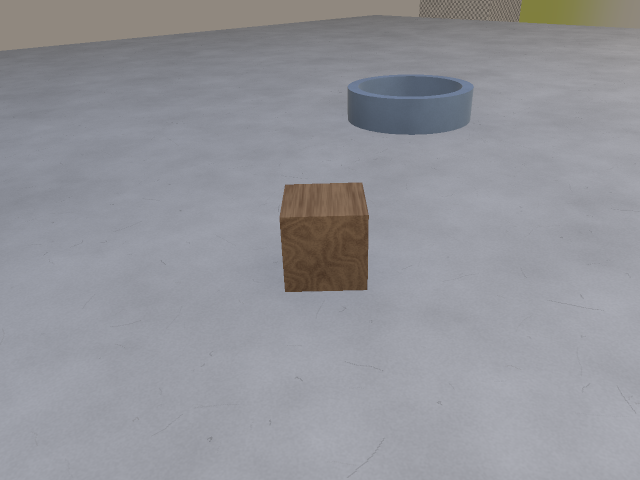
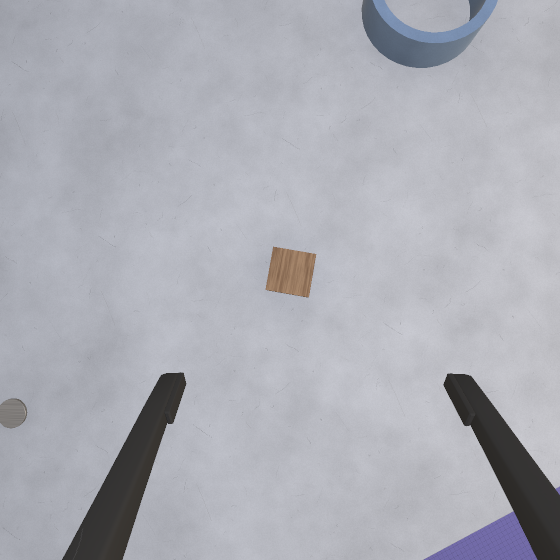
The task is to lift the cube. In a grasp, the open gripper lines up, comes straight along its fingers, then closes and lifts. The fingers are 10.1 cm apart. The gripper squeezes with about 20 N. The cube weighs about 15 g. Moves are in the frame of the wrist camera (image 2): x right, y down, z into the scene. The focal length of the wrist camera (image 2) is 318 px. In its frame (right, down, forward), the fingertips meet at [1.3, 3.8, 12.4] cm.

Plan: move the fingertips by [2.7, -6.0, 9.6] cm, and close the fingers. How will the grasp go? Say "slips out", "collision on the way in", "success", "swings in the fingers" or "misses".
slips out

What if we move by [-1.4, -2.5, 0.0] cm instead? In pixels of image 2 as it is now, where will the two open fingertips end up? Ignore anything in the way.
[150, 315] and [408, 314]

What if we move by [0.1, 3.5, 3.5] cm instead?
[208, 425] and [410, 426]

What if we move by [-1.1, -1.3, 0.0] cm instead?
[157, 344] and [415, 344]

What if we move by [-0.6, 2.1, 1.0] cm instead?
[178, 418] and [417, 420]

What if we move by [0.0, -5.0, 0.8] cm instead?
[190, 252] and [435, 250]

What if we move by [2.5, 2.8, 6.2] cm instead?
[259, 392] and [432, 393]

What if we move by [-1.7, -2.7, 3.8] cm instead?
[173, 303] and [371, 302]
